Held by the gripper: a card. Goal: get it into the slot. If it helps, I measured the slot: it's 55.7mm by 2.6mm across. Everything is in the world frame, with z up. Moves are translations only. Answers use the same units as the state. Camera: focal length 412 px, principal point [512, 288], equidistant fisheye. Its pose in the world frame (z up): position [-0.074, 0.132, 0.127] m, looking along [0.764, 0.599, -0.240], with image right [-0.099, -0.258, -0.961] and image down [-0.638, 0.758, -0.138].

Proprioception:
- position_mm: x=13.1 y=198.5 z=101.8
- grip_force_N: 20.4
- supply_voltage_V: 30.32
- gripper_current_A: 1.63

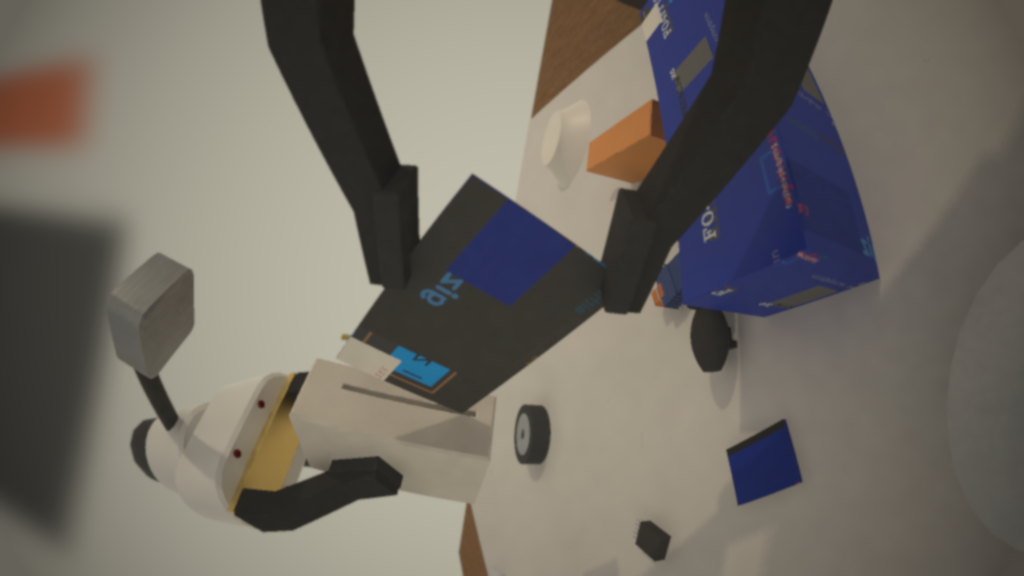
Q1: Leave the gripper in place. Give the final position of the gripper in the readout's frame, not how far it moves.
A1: x=13.1 y=198.5 z=101.8
